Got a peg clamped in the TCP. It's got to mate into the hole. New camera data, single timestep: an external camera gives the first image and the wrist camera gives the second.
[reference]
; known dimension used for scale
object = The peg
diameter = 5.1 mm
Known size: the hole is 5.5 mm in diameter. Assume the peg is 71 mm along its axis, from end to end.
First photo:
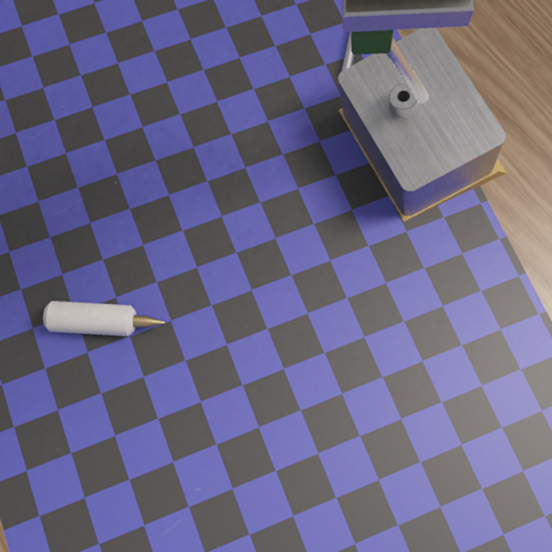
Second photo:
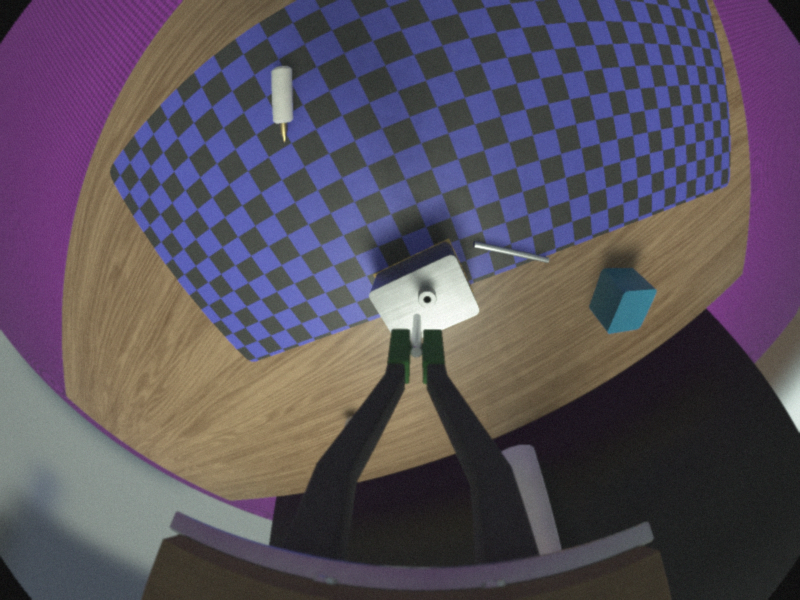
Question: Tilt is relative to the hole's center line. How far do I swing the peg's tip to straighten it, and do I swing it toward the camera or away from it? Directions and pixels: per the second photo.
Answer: 18°, toward the camera
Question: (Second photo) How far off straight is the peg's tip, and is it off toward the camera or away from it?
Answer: 18°, away from the camera
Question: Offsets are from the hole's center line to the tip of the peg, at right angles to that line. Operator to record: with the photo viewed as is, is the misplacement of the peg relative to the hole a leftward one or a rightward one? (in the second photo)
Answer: Leftward
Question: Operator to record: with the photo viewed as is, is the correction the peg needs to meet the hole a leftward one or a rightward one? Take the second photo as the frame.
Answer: Rightward
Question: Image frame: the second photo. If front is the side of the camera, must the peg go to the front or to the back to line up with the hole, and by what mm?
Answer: To the front, 7 mm.
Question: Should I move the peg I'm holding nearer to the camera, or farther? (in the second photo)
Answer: I should move it nearer.
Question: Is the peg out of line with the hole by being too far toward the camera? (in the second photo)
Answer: No
